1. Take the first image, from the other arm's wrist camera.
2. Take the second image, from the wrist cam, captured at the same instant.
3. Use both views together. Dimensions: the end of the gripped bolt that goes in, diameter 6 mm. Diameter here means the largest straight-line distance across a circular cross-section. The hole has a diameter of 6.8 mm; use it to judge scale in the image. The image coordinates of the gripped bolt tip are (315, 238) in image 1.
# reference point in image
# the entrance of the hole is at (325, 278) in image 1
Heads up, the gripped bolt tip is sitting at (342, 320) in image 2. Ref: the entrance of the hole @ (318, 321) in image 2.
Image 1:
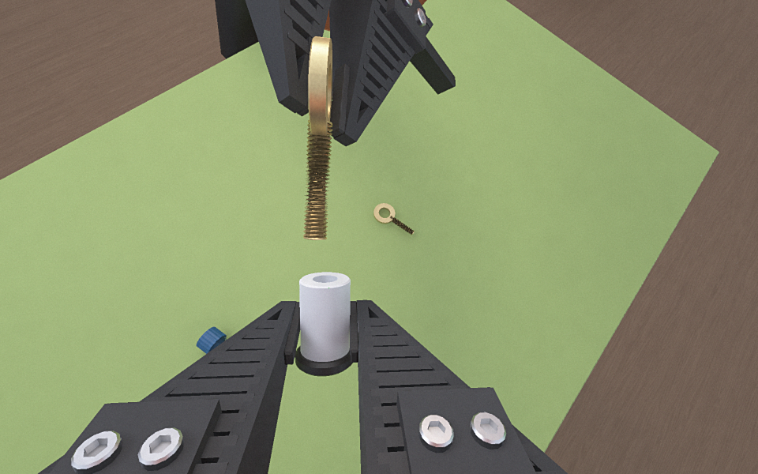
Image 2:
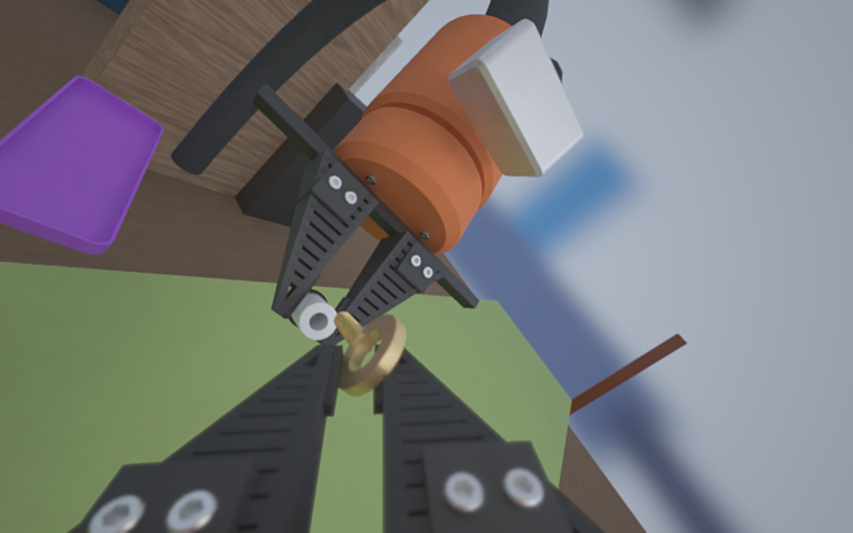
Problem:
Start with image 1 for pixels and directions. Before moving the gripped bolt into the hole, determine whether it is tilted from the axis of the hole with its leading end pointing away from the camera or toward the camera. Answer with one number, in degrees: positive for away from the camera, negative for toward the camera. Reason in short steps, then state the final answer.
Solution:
If it were straight, the gripped bolt would be seen about 80° from end-on
It's seen about 82° from end-on
Its rear end leans 82 - 80 = 2° away from the camera, so its leading end points toward the camera
So: -2
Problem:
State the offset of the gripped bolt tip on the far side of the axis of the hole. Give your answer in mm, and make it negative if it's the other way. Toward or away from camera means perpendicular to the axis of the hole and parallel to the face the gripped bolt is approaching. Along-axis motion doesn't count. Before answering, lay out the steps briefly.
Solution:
Image 1: leading end at (315, 238), hole at (325, 278)
Image 2: leading end at (342, 320), hole at (318, 321)
Let g be the gap along the axis, d the offset away from image 1's camera, and s the offset to the right in image 1
s ≈ -2.5 mm
In image 1 it looks 9.9 mm out along the axis: 0.95 g + 0.3 d = 9.9
In image 2 it looks 6.1 mm across the axis (right is positive): -0.96 d - 0.29 s = 6.1
Solving: g = 12.2 mm, d = -5.6 mm
So: -5.6
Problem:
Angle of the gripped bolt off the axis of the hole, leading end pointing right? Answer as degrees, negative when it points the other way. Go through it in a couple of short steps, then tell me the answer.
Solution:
Leading end at (315, 238)
30 mm back along its center line: (320, 111)
If it were straight, that would be at (314, 110)
The difference has a component of 6.7 px right
At about 4.4 px/mm, that's 6.7 / 4.4 = 1.5 mm
Its rear end leans asin(1.5 / 30) = 3° that way, so its leading end points left
So: -3
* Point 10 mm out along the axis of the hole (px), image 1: (325, 242)
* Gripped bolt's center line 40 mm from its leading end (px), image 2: (377, 360)
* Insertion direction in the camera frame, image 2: [-0.47, -0.10, 0.88]
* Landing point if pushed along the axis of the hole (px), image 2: (333, 312)
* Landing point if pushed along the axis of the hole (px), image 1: (315, 285)
